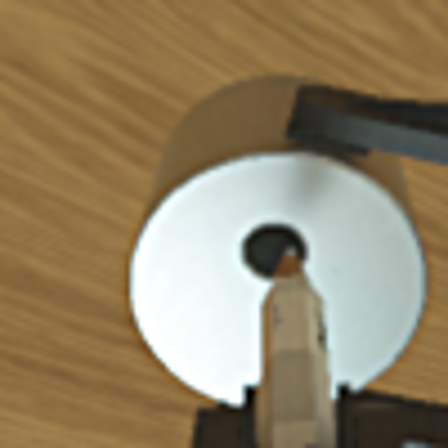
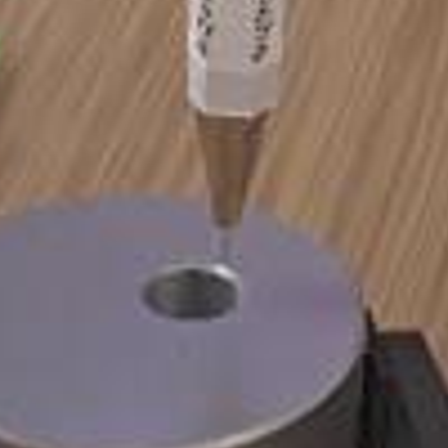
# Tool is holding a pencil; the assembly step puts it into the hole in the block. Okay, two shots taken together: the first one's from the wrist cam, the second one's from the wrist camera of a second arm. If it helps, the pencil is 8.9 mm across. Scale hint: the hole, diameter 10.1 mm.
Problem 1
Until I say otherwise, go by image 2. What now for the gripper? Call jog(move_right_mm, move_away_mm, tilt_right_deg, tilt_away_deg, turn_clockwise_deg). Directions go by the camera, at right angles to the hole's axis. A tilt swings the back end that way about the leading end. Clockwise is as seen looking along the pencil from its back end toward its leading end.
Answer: jog(-3.3, 1.7, -2, 0, 0)
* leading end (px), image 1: (290, 251)
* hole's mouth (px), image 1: (274, 252)
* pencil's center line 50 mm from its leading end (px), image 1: (295, 404)
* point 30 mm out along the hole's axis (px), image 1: (271, 339)
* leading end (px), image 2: (224, 259)
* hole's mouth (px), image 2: (192, 290)
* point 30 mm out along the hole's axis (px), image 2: (190, 40)
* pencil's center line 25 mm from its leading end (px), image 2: (235, 44)
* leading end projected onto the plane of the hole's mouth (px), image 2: (223, 299)
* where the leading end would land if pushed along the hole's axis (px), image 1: (290, 237)
